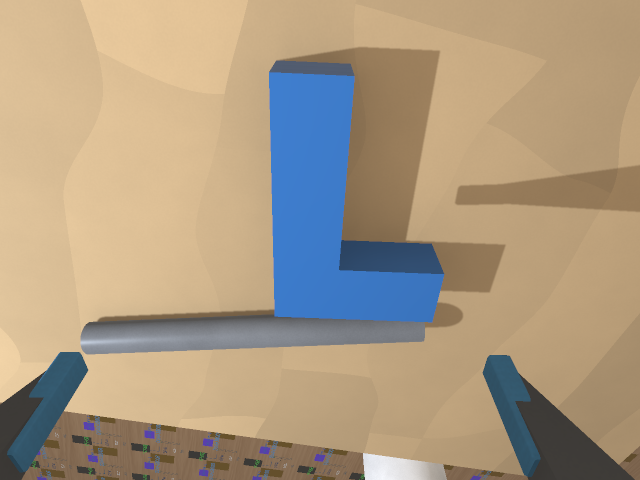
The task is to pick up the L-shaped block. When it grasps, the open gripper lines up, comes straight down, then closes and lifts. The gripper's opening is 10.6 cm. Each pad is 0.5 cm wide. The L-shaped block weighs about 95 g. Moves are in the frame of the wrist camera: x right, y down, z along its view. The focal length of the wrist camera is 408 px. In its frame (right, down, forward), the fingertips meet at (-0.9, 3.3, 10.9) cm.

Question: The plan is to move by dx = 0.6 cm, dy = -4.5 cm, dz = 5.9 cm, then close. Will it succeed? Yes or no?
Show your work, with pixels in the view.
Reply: Open fingertips: (182, 209) and (441, 210)
Their height above the table: 1.9 cm
Way in: clear.
The fingers overlap it by 0.6 cm from their tips.
Width at the pads: 2.8 cm
Once gripped, the pads press on it head-on.
Weight: about 95 g
Center of mass: (333, 228), 1.7 cm horizontally from the middle of where it's gripped
The pads can hold that.
Answer: Yes

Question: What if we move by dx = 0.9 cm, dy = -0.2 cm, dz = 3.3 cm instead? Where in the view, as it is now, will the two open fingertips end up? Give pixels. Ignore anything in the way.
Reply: (166, 328) and (473, 330)
